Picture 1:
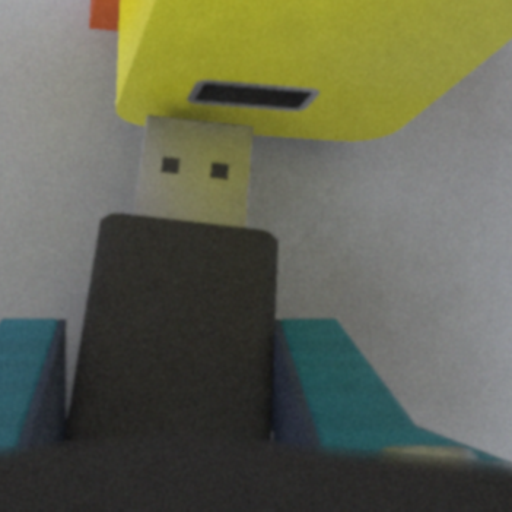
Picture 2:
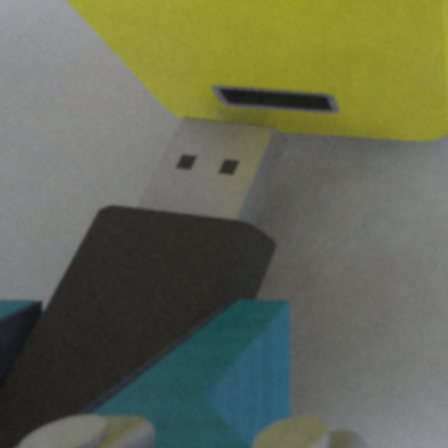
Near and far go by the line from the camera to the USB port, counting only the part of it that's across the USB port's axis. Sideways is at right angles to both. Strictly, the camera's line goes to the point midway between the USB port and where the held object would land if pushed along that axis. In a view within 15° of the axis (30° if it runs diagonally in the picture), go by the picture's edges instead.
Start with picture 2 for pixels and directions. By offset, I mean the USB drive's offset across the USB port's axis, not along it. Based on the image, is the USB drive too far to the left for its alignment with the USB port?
Yes
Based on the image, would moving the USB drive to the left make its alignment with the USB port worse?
Yes
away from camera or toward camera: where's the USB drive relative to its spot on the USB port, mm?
away from camera, 5.9 mm
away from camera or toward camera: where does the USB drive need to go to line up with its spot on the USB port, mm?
toward camera, 5.9 mm
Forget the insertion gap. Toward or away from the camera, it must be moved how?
Toward the camera
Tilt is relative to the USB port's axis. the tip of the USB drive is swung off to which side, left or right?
right
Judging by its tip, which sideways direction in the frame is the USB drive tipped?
Right
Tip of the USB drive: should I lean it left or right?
Left.
